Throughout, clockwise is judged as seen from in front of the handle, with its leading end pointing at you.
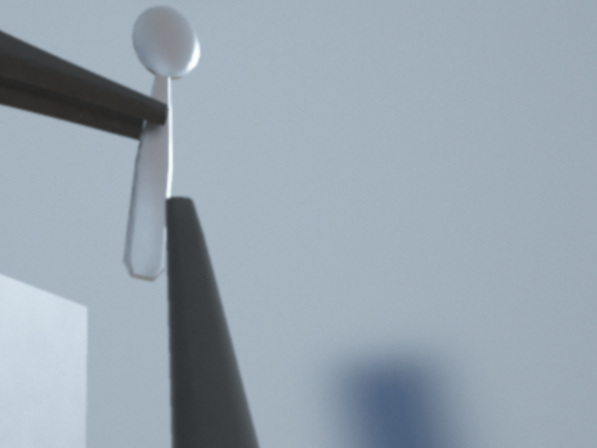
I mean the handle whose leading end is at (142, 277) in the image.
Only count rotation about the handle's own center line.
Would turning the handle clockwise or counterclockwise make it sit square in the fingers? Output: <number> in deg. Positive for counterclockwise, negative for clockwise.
4
